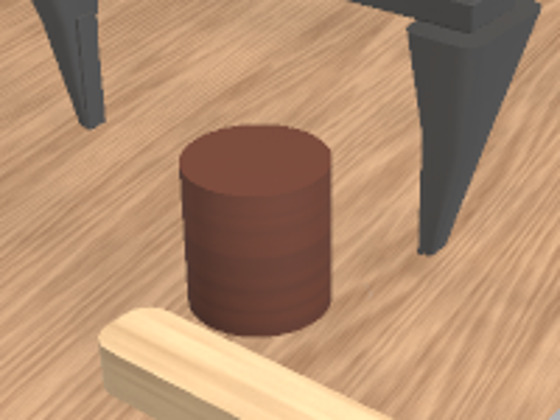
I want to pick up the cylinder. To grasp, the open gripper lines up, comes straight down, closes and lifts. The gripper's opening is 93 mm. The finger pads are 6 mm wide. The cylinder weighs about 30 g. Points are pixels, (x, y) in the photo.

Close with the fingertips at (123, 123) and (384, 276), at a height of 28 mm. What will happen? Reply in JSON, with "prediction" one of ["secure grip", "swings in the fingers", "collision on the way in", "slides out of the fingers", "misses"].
{"prediction": "secure grip"}
